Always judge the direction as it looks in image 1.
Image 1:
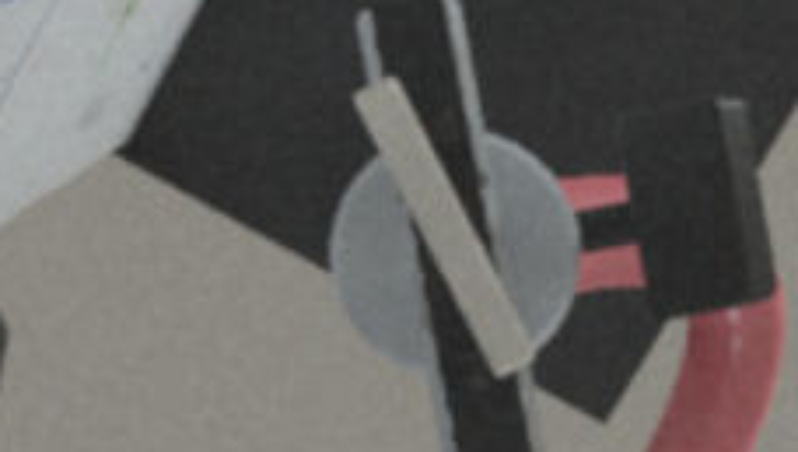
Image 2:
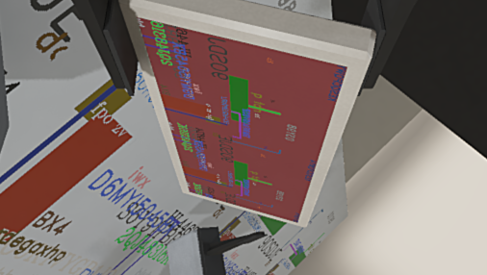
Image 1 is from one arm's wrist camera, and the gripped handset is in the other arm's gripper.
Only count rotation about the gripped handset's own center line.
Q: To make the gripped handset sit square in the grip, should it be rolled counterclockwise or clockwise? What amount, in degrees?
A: Clockwise, 16°

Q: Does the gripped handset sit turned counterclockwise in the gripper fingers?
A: Yes
